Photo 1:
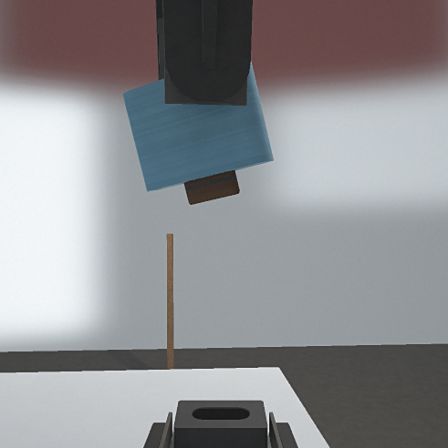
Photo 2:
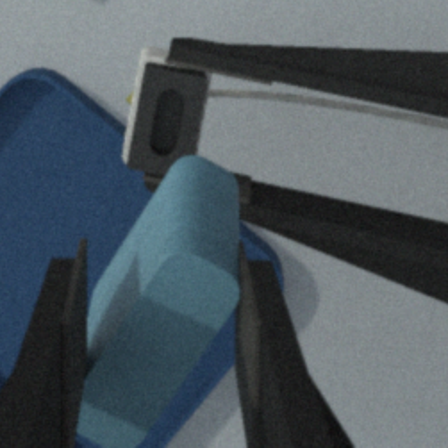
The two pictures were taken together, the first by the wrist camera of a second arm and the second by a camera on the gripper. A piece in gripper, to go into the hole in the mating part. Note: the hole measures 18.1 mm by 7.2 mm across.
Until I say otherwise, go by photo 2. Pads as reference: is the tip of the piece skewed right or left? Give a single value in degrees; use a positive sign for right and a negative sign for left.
4

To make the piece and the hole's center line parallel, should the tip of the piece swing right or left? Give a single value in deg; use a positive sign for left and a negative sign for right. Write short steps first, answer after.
Tip at (166, 221)
30 mm back along its center line: (154, 327)
If it were straight, that would be at (167, 289)
The difference has a component of 13.4 px left
At about 6.1 px/mm, that's 13.4 / 6.1 = 2.2 mm
Its back end leans asin(2.2 / 30) = 4° that way, so its tip points right
=> 4

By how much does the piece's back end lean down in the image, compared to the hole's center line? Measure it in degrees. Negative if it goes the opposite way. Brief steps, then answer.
Tip at (166, 221)
30 mm back along its center line: (154, 327)
If it were straight, that would be at (167, 289)
The difference has a component of 40.5 px down in the image
At about 6.03 px/mm, that's 40.5 / 6.03 = 6.7 mm
Its back end leans asin(6.7 / 30) = 13° that way, so its tip points up in the image
=> 13

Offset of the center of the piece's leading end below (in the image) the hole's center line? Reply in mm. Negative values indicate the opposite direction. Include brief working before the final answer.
Tip at (166, 221), hole at (167, 123)
Gap along the axis ≈ 67.7 mm
Pushed straight in, it lands at (165, 130)
Its miss has a component of 6.7 px down in the image
Scale that way ≈ 3.67 px/mm
Offset = 6.7 / 3.67 = 1.8 mm
=> 1.8

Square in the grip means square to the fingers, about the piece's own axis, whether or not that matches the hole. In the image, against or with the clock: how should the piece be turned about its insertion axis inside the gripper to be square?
against the clock

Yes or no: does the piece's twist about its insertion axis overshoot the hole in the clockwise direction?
Yes

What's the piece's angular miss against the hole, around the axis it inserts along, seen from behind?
19 degrees clockwise
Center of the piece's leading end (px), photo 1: (214, 199)
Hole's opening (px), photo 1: (220, 413)
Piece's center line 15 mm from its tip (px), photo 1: (202, 150)
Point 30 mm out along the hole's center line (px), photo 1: (220, 321)
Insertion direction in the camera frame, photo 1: [0.00, 0.99, 0.12]
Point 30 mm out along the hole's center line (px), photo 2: (167, 156)
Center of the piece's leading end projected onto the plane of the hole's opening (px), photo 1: (214, 413)
